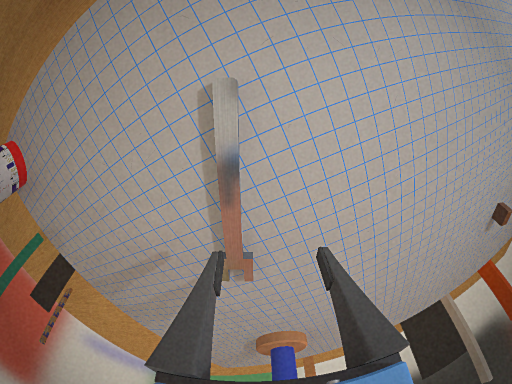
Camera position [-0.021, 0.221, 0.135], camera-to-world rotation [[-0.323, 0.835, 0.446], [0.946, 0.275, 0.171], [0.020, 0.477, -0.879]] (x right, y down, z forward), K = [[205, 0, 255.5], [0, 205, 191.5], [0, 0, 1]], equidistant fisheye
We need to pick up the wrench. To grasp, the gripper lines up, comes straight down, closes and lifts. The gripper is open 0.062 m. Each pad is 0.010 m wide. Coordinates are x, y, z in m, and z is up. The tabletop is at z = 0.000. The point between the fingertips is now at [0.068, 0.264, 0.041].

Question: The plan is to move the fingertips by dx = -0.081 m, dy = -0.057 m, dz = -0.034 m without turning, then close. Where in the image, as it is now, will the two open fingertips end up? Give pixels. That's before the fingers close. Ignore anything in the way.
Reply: [176, 99] and [277, 92]

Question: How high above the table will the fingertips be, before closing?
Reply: 0.008 m

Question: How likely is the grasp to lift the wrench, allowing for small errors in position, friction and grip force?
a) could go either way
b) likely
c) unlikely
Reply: a

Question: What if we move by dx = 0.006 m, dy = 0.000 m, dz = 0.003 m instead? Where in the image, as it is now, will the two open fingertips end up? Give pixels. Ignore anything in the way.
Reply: [221, 265] and [313, 261]

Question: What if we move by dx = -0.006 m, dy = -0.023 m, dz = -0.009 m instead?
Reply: [193, 231] and [287, 229]

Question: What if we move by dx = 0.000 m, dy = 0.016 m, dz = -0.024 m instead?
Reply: [247, 238] and [326, 234]

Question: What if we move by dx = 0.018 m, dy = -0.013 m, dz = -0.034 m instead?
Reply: [207, 236] and [282, 235]

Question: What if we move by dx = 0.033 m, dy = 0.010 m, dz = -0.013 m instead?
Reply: [228, 272] and [304, 269]

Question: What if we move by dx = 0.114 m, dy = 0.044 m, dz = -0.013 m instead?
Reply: [240, 320] and [296, 317]

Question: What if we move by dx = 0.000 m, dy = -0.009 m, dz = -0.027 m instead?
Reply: [215, 226] and [297, 224]
